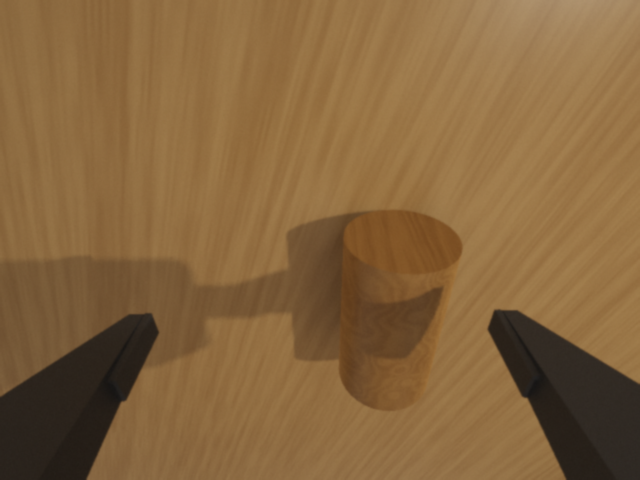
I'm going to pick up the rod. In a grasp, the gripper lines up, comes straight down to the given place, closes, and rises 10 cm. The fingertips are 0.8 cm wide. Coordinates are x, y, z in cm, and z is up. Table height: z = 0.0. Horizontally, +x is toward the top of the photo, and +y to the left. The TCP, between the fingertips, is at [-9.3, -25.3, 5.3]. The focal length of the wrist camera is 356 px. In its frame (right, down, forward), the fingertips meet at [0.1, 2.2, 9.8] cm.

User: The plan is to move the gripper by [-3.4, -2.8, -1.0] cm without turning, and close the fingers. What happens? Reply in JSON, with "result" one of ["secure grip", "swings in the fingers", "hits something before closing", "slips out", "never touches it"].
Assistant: {"result": "never touches it"}

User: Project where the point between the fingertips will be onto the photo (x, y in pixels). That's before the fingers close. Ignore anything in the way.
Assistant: [403, 368]

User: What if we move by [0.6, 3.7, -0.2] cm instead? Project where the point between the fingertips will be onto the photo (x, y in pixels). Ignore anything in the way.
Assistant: [185, 297]

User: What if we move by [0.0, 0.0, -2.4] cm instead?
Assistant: [322, 266]

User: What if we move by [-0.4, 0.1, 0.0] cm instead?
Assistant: [319, 331]
